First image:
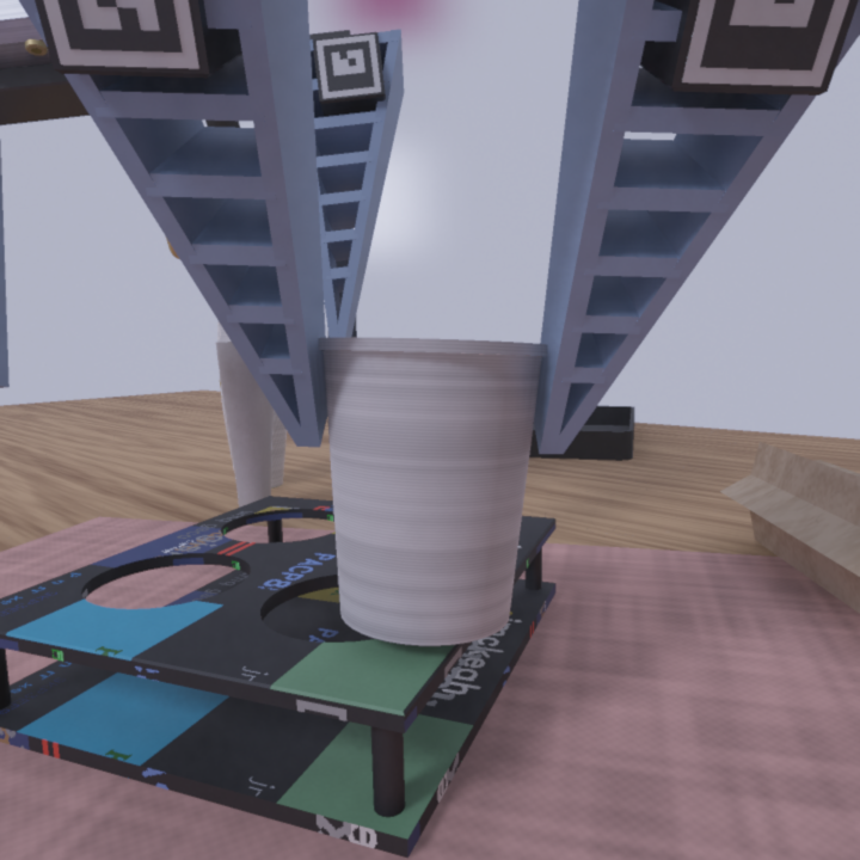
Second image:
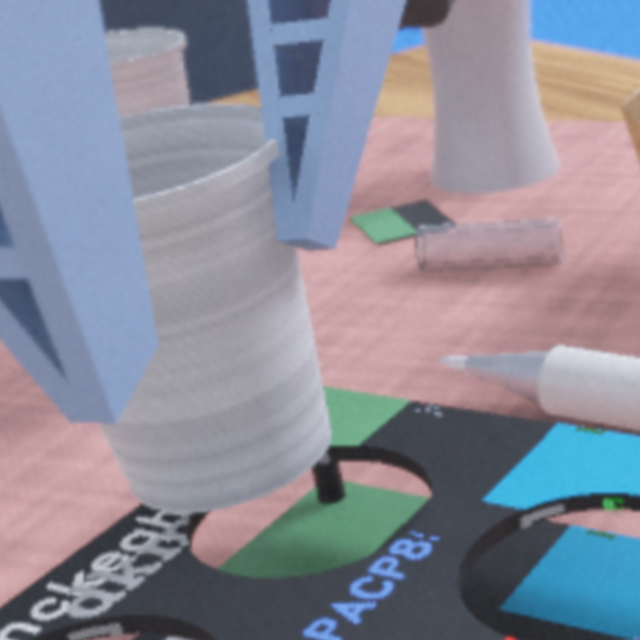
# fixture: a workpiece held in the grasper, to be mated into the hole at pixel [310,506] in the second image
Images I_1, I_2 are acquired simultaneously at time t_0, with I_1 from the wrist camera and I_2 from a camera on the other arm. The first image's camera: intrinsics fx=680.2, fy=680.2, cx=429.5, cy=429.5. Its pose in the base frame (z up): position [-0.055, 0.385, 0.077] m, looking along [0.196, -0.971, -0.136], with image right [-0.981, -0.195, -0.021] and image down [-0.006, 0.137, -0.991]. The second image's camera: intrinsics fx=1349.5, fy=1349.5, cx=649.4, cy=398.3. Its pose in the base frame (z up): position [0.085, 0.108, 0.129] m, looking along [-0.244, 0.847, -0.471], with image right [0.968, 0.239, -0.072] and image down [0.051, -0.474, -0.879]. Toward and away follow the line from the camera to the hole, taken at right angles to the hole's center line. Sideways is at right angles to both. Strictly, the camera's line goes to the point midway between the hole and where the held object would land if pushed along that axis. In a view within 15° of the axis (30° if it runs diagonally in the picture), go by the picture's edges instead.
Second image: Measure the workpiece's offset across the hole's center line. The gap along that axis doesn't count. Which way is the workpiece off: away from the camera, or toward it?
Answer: away

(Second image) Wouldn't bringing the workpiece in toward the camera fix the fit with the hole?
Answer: Yes

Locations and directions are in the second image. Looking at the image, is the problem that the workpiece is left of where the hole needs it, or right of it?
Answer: It's left of it.

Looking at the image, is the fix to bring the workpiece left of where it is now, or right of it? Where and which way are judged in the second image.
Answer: The fix is to bring it right.

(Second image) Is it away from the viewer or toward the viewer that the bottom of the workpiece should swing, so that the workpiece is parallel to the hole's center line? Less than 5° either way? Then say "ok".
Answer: ok

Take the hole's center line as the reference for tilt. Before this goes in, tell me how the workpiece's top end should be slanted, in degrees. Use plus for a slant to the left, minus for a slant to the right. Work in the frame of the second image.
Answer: -3°
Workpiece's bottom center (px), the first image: x=425, y=610
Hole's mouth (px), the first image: x=351, y=603
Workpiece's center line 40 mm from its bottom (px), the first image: x=431, y=396
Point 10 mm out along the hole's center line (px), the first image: x=349, y=555
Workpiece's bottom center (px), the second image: x=231, y=454
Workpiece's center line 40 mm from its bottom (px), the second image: x=153, y=218
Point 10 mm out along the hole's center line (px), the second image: x=297, y=448
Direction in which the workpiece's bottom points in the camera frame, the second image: [0.12, 0.86, 0.50]
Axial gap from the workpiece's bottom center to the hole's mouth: 3 mm
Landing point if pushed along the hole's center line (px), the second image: x=235, y=470
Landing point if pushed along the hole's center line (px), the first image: x=425, y=625
